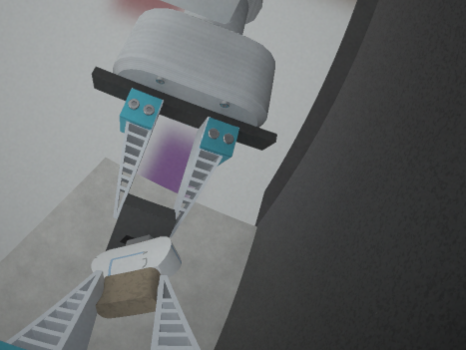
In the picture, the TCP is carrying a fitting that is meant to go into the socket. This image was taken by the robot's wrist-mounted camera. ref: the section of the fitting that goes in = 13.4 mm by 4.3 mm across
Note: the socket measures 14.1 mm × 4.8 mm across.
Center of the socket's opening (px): (136, 243)
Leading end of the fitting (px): (140, 241)
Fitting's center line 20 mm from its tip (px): (133, 271)
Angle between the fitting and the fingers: 3.4°
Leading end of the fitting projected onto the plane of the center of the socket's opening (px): (141, 235)
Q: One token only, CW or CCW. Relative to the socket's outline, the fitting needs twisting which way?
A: CW
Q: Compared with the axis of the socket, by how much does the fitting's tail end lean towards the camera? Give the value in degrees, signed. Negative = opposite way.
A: -9.9
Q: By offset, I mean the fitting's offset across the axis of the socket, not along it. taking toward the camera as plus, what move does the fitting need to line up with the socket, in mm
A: -4.8 mm
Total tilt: 9.9°
